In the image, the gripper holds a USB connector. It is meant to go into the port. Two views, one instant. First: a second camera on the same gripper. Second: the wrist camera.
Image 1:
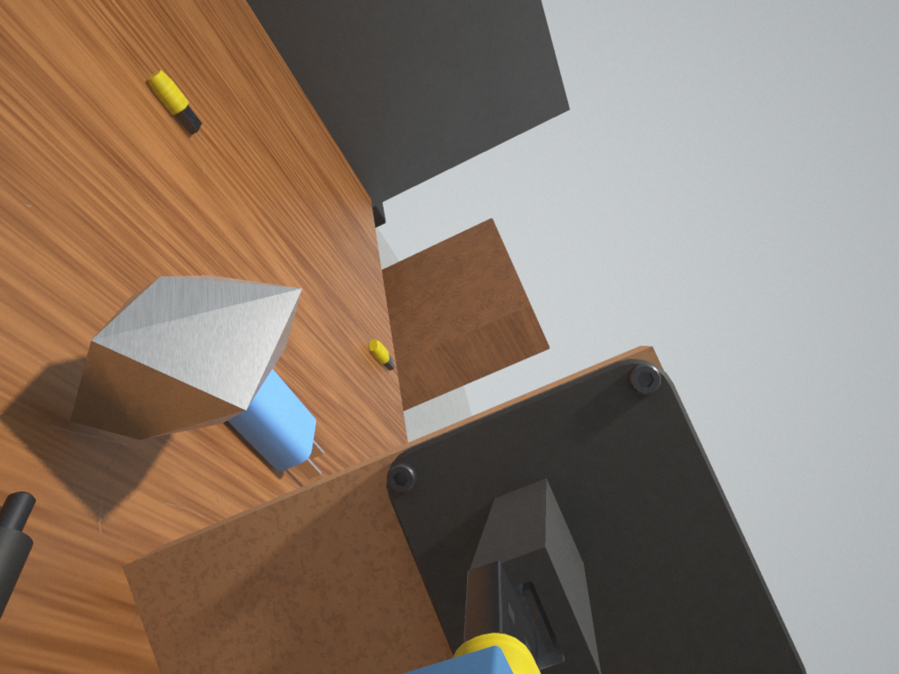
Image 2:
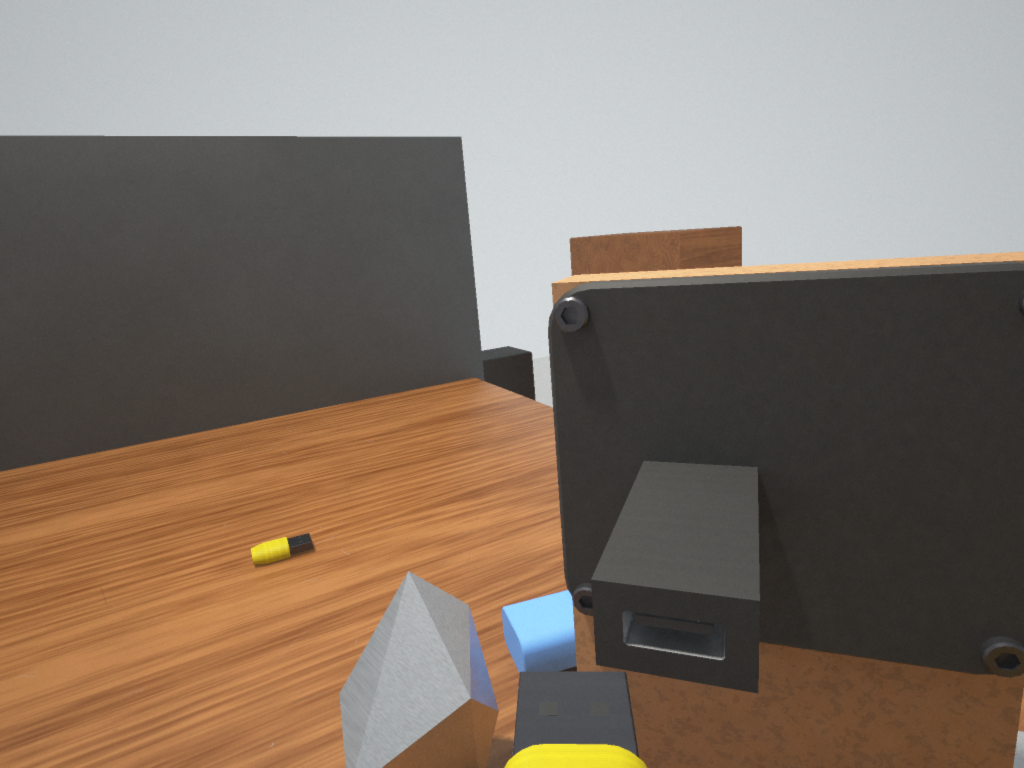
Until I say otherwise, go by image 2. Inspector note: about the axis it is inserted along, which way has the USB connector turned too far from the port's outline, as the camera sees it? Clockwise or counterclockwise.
clockwise

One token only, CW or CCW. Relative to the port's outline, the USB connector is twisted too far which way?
CW

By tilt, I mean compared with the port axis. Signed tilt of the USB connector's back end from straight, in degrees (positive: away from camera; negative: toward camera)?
-4°

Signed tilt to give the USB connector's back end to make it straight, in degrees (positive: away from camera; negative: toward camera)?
+4°

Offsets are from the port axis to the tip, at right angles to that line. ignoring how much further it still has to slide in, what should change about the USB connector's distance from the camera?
make it closer

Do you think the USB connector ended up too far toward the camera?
No

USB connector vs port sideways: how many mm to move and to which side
9 mm, right

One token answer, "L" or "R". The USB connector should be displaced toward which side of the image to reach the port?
R

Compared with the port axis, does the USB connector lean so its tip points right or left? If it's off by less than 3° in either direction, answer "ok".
left

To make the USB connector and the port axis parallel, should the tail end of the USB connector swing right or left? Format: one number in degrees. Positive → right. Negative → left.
-16
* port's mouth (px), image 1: (533, 625)
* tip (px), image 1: (501, 601)
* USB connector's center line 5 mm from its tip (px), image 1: (501, 631)
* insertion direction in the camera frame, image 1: [0.17, 0.02, 0.99]
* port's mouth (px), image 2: (672, 635)
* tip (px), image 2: (573, 686)
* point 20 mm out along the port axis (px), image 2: (647, 764)
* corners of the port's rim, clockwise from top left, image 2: (622, 610), (724, 625), (725, 660), (623, 644)
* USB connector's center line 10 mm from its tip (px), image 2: (575, 761)
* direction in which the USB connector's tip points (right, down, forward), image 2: [0.06, -0.25, 0.97]
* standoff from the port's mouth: 12 mm
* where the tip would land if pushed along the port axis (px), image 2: (597, 623)
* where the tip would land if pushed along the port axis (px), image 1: (507, 564)

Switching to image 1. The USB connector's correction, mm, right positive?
5 mm

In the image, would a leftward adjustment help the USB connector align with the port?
No
